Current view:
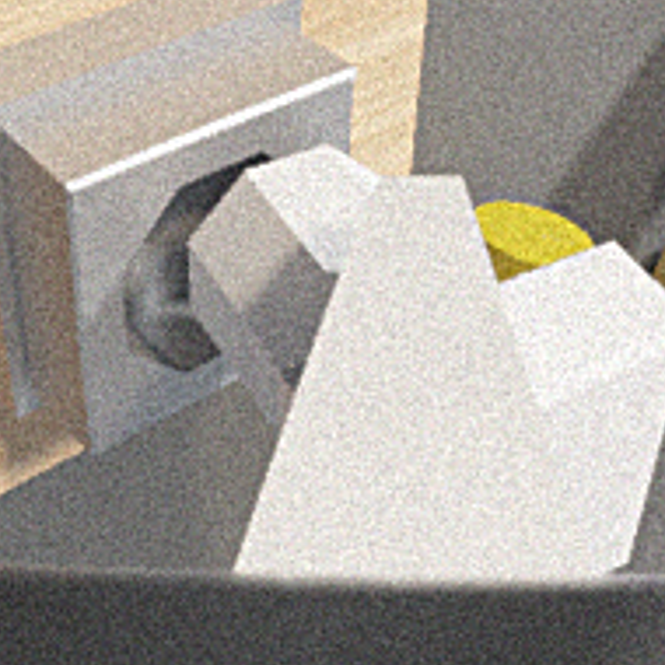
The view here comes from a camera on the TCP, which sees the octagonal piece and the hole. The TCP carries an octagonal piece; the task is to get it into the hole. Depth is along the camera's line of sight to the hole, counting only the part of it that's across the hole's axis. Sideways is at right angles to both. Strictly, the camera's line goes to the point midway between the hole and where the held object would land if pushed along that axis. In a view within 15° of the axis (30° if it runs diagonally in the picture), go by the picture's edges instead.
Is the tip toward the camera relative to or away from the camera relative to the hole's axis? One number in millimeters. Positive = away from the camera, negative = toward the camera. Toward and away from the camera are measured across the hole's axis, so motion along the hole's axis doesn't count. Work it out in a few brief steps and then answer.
Tip at [285, 242], hole at [221, 266]
Gap along the axis ≈ 3.2 mm
Pushed straight in, it lands at [262, 224]
Its miss has a component of 5.5 px away from the camera
Scale that way ≈ 7.4 px/mm
Offset = 5.5 / 7.4 = 0.7 mm
Answer: 0.7
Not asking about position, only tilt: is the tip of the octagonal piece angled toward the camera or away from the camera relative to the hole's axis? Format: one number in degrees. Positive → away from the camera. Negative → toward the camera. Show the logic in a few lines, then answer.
If it were straight, the octagonal piece would be seen about 52° from end-on
It's seen about 48° from end-on
Its tail end leans 52 - 48 = 4° toward the camera, so its tip points away from the camera
Answer: 4
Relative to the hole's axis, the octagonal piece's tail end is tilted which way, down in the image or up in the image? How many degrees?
down, 10 degrees
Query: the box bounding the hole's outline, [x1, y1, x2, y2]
[122, 156, 314, 370]
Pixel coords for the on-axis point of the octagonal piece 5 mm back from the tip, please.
[314, 278]
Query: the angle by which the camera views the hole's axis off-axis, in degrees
51 degrees
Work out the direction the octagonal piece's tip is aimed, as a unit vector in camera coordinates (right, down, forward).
[-0.59, -0.61, 0.53]
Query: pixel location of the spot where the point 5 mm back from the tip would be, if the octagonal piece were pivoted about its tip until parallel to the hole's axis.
[323, 272]
